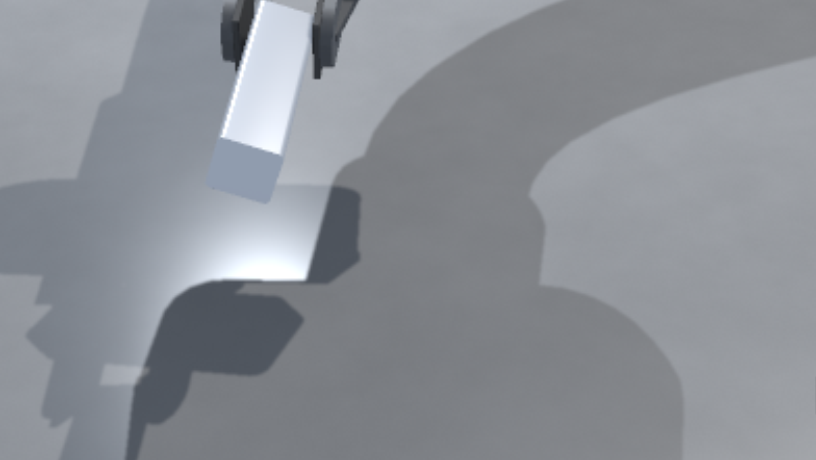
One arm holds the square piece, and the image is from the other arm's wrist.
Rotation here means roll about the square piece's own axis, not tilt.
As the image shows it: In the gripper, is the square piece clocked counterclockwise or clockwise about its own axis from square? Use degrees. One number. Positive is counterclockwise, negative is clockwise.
-16

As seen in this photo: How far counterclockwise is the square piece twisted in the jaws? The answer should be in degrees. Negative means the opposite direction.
-16

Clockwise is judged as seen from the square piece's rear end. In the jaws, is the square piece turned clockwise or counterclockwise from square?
counterclockwise
